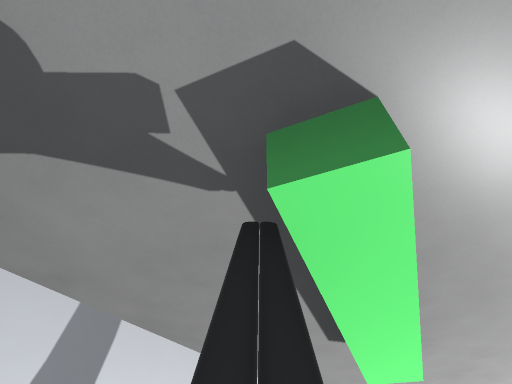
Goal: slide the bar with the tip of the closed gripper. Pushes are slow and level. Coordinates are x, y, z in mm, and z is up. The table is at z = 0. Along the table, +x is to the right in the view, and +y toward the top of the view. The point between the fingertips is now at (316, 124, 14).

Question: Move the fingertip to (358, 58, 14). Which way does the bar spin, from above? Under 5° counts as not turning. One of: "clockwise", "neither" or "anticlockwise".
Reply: neither

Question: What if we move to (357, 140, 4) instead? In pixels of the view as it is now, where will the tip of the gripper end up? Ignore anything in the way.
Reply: (379, 176)

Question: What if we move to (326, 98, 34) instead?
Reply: (285, 314)

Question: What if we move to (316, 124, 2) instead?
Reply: (259, 202)

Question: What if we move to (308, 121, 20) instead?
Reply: (236, 244)
